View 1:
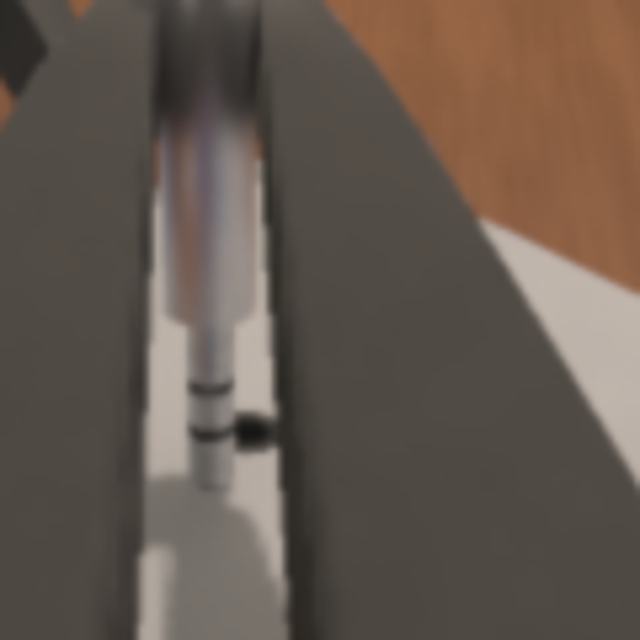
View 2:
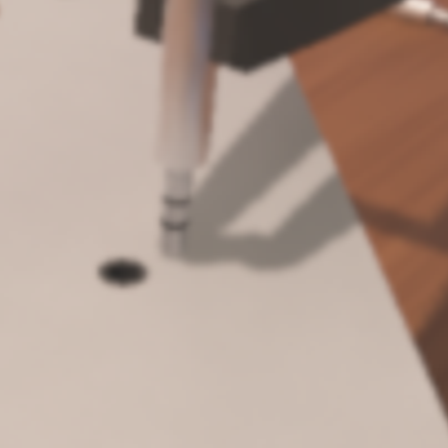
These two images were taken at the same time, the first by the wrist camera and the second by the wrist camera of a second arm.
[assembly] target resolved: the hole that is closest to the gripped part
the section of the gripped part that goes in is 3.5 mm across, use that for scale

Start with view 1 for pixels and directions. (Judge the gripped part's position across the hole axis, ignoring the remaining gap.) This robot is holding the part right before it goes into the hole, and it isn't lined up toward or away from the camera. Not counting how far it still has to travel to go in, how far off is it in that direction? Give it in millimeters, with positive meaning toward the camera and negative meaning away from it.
+8 mm
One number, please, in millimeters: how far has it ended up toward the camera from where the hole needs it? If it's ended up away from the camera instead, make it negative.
+8 mm
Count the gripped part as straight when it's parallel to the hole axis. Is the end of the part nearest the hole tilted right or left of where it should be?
right
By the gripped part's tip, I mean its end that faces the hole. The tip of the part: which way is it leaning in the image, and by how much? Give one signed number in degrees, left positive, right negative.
-3°
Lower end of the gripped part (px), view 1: (211, 482)
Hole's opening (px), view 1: (244, 432)
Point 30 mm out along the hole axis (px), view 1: (259, 63)
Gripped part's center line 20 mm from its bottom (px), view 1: (208, 228)
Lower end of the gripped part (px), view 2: (171, 250)
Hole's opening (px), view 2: (122, 272)
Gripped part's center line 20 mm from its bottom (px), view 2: (184, 112)
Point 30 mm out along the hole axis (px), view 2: (129, 53)
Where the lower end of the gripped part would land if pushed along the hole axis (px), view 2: (171, 251)
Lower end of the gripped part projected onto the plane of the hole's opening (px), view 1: (211, 485)
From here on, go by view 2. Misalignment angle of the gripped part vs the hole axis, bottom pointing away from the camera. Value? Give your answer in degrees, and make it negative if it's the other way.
1
